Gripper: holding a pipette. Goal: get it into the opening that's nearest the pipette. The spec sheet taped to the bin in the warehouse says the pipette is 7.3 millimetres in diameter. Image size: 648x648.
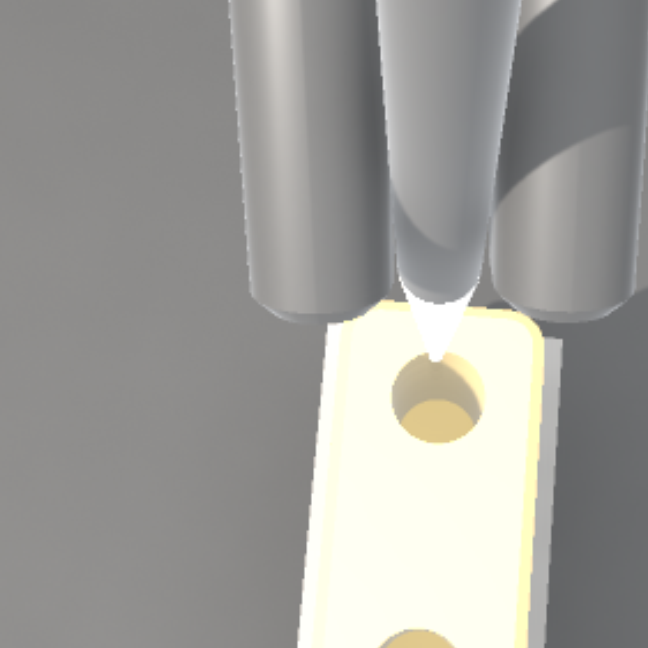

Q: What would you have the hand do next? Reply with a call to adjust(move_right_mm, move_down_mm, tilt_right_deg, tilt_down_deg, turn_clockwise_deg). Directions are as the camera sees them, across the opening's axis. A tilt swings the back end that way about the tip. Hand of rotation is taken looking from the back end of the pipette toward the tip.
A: adjust(0.4, -0.6, 0, 0, 0)
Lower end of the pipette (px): x=436, y=355
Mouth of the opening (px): x=438, y=397
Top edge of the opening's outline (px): x=438, y=351
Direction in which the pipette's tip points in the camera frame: [-0.02, 0.18, 0.98]
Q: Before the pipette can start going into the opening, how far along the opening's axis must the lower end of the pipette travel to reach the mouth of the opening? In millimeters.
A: Can't tell exactly when looking along the axis: roughly 25 to 43 mm. A look from the side would settle it.
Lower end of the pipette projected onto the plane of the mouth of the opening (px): x=435, y=401
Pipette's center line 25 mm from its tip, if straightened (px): x=437, y=297
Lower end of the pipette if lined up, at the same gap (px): x=439, y=350
